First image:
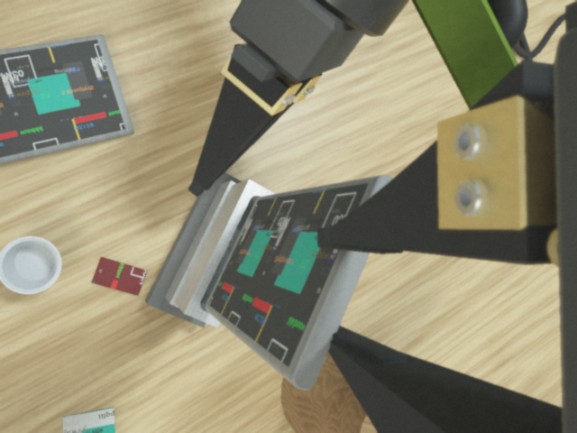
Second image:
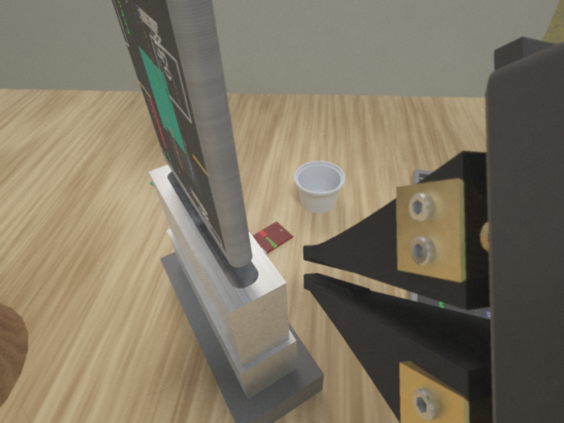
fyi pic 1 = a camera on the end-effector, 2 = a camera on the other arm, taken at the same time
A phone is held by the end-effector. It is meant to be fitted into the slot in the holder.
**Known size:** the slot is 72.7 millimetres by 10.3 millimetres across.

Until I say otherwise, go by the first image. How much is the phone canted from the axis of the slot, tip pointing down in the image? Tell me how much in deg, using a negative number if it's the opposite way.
0
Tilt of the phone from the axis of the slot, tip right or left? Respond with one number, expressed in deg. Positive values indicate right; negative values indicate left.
0
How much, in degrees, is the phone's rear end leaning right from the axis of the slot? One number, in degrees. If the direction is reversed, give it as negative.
0
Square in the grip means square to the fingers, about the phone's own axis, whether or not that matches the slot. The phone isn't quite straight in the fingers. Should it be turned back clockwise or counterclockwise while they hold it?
It should be turned back counterclockwise, 27 degrees.
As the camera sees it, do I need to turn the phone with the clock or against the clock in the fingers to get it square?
against
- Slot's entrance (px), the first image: [233, 252]
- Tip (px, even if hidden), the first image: [237, 253]
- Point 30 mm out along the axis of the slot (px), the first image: [248, 256]
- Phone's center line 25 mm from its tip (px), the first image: [250, 256]
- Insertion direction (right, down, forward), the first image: [-0.36, 0.02, 0.93]
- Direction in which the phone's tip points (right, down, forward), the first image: [-0.36, 0.02, 0.93]
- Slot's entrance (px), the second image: [206, 218]
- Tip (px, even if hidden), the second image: [202, 201]
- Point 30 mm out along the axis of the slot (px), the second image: [189, 155]
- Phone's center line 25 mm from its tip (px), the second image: [187, 145]
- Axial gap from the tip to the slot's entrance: 9.0 mm
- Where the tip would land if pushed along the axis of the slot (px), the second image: [207, 218]
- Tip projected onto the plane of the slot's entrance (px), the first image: [233, 252]
